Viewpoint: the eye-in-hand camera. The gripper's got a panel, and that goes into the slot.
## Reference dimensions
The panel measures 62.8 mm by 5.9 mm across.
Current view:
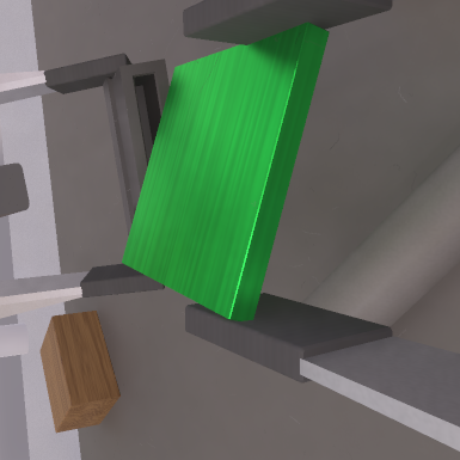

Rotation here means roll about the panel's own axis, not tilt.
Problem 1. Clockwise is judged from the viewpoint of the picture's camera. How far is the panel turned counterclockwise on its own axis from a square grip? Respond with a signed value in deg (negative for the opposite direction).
-16
